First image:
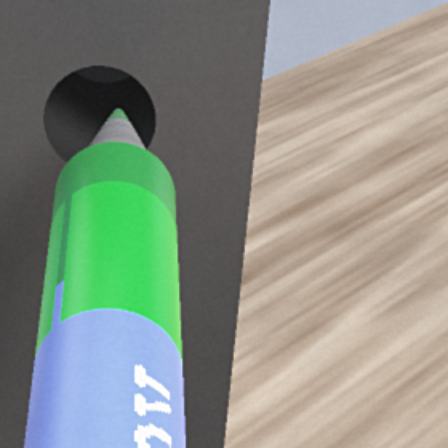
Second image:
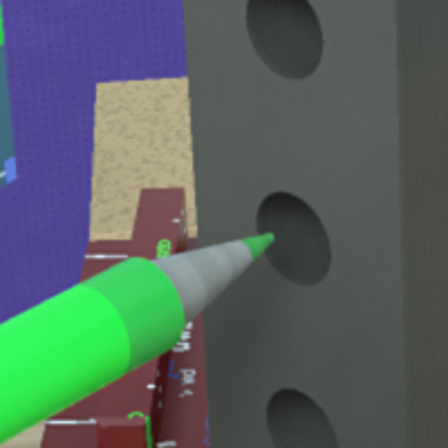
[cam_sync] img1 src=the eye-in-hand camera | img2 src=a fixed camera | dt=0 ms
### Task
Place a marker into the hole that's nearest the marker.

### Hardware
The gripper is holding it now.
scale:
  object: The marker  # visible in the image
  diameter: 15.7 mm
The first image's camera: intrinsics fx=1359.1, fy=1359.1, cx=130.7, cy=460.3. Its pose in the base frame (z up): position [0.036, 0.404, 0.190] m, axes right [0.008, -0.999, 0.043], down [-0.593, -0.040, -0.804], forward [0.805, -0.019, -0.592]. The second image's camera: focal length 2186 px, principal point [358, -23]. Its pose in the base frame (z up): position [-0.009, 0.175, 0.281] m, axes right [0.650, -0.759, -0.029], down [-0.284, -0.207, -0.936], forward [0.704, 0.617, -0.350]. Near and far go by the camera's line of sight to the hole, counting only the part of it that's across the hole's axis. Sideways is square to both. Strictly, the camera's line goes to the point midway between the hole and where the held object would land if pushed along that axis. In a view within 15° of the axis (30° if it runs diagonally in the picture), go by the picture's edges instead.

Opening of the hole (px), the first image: [99, 120]
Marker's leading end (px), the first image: [118, 114]
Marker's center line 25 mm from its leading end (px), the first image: [115, 187]
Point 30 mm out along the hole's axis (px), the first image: [93, 206]
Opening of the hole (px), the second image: [293, 239]
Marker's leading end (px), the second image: [270, 237]
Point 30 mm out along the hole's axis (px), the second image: [169, 307]
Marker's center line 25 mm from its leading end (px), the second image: [164, 295]
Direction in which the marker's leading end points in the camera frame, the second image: [0.65, -0.28, 0.70]
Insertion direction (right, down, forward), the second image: [0.65, -0.28, 0.70]
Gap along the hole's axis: 9 mm
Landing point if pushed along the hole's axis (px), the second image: [304, 219]
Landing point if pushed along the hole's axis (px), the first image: [119, 92]
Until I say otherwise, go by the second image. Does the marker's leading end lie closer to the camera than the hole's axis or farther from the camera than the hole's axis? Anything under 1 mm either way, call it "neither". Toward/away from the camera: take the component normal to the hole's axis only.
Closer
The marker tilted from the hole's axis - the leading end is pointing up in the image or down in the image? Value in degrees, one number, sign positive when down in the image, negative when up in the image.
0.0
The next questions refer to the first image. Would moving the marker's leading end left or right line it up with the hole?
Left
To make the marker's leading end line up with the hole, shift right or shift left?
Left
